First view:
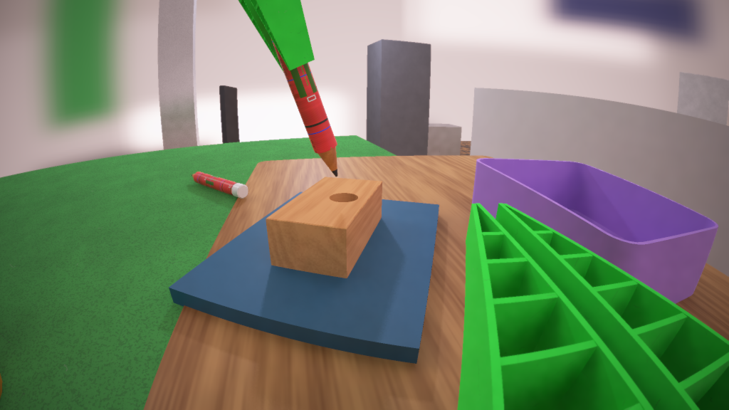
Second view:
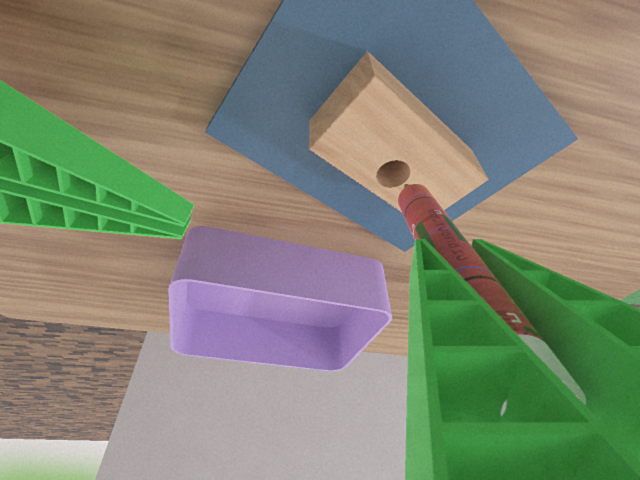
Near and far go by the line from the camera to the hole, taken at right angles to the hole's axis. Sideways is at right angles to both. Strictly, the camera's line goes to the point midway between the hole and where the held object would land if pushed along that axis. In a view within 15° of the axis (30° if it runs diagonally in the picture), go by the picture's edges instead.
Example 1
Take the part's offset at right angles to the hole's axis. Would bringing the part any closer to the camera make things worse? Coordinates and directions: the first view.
No

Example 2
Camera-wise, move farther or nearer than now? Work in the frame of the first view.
Nearer

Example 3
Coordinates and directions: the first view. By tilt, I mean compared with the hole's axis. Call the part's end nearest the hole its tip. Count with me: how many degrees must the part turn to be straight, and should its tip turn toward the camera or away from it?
10 degrees, toward the camera.

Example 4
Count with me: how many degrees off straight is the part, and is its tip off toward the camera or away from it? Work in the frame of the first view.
10 degrees, away from the camera.

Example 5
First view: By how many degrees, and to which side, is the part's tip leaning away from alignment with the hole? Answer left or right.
18 degrees, right

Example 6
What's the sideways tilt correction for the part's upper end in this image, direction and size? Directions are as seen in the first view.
Right, 18°

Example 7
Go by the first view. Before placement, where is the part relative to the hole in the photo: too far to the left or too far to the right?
It's too far to the left.

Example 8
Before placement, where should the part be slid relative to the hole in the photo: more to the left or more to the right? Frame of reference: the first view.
It should be slid more to the right.
